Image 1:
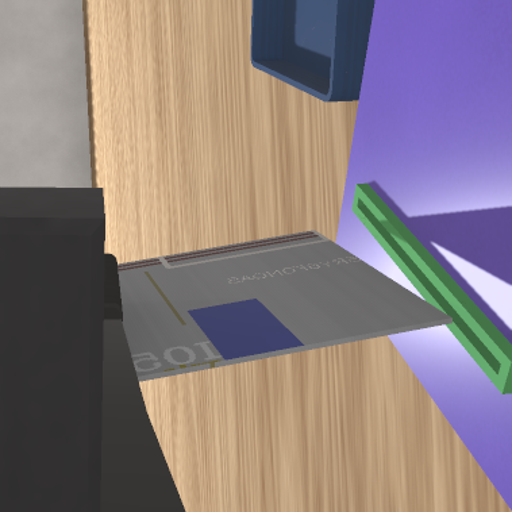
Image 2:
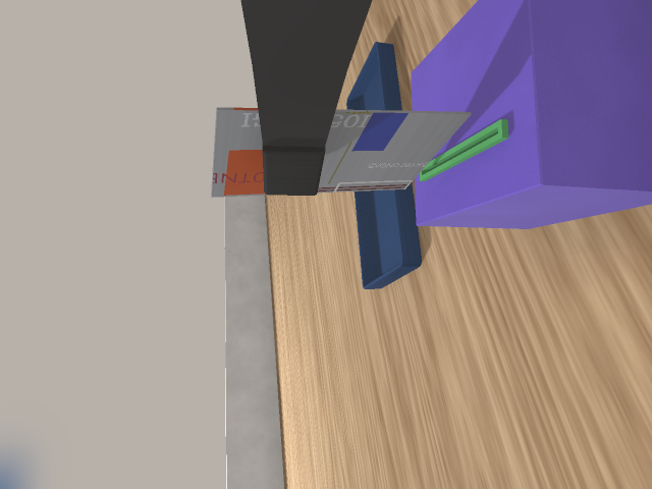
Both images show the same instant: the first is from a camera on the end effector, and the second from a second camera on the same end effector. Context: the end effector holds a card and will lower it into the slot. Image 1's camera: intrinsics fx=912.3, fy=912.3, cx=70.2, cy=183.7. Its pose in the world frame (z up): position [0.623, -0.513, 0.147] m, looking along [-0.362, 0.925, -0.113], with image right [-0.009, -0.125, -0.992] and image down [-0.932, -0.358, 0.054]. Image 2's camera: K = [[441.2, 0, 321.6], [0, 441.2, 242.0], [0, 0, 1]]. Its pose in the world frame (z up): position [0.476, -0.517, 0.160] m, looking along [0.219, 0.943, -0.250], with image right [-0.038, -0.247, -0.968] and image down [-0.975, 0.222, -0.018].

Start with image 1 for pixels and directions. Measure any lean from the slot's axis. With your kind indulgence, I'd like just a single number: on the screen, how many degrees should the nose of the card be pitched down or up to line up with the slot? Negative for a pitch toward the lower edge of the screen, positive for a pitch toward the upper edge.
-6.0°
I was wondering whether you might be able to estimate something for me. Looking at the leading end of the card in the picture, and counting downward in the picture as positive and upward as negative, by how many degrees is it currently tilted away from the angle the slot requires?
-6.0°
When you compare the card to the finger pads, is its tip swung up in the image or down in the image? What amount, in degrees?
8.1° up
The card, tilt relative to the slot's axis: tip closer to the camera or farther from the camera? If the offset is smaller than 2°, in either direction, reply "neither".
neither
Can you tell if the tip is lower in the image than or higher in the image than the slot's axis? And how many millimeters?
1.4 mm higher
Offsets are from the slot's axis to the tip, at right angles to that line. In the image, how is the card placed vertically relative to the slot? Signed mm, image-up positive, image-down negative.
+1.4 mm
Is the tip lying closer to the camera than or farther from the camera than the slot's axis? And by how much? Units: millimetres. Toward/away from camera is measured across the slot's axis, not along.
2.1 mm farther
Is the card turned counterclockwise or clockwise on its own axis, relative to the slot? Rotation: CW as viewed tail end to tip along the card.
Counterclockwise
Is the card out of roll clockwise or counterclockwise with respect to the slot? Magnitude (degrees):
15.4° counterclockwise
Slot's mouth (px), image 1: [418, 273]
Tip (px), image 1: [373, 269]
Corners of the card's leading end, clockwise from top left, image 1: [318, 231], [448, 314], [448, 319], [318, 235]
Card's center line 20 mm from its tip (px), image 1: [270, 287]
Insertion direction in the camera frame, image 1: [0.99, -0.05, 0.11]
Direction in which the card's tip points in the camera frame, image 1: [0.98, -0.16, 0.11]
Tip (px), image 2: [433, 155]
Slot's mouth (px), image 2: [454, 155]
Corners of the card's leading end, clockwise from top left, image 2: [469, 114], [469, 116], [406, 187], [406, 186]
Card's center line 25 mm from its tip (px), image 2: [376, 156]
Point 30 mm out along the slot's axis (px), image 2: [383, 149]
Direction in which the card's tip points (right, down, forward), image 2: [0.95, -0.07, 0.30]
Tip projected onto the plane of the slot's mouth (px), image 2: [450, 157]
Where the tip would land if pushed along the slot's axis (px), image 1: [412, 266]
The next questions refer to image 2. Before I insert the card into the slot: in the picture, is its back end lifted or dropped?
Dropped
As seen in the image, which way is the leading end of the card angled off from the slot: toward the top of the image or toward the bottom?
top
